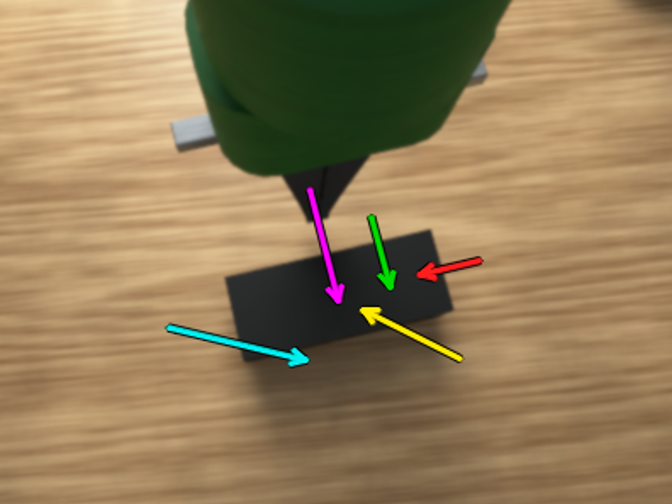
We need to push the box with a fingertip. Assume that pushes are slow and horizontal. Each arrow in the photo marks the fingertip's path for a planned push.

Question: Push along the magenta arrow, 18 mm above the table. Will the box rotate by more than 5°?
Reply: No.
